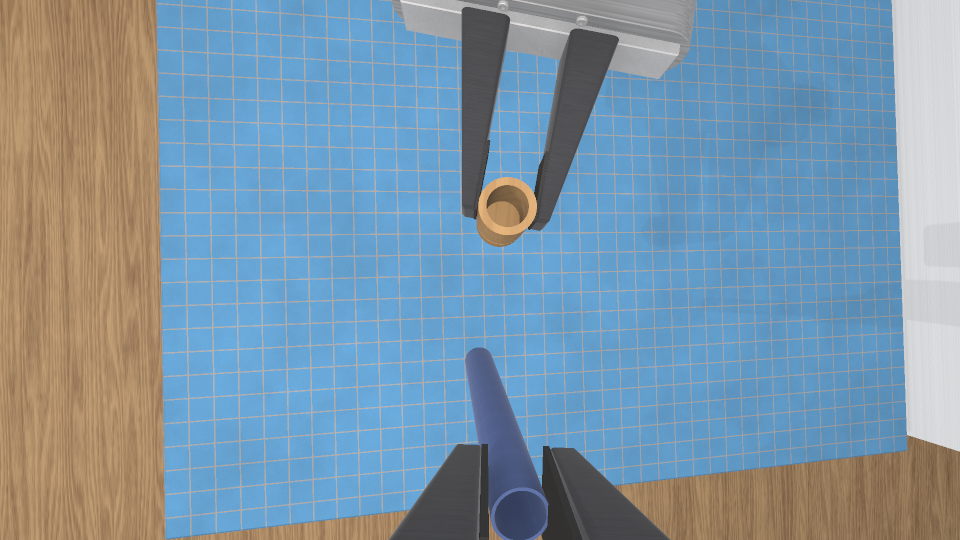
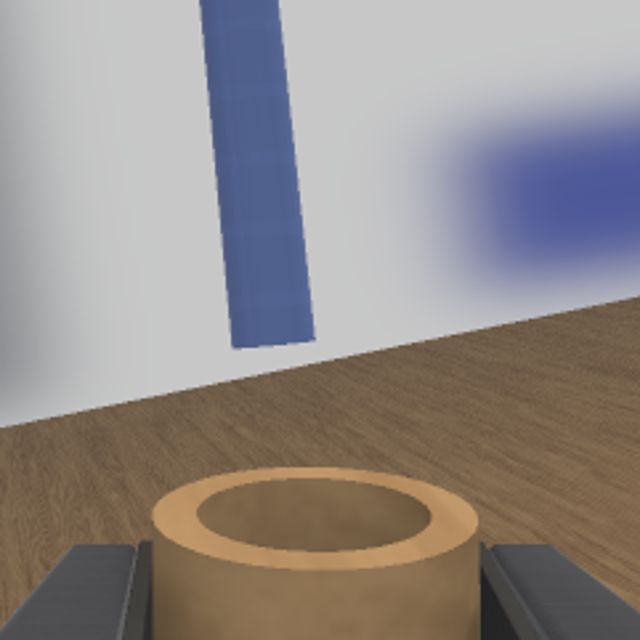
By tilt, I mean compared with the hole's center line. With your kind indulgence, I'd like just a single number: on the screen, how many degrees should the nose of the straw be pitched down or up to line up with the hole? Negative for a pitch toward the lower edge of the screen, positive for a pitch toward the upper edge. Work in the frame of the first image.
-9°
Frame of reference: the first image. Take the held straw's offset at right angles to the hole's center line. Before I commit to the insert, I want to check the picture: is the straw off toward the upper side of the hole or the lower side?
It's off toward the lower side in the picture.
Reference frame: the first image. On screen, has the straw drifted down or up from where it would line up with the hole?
Down
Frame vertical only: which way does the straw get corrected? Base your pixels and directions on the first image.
Toward the top
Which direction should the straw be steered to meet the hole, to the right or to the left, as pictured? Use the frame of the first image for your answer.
It should be steered to the right.
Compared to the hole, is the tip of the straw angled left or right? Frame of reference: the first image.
Left.
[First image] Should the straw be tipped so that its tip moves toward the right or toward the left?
Its tip should move toward the right.
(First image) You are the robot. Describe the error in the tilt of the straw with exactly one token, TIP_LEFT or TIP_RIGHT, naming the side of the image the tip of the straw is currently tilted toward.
TIP_LEFT
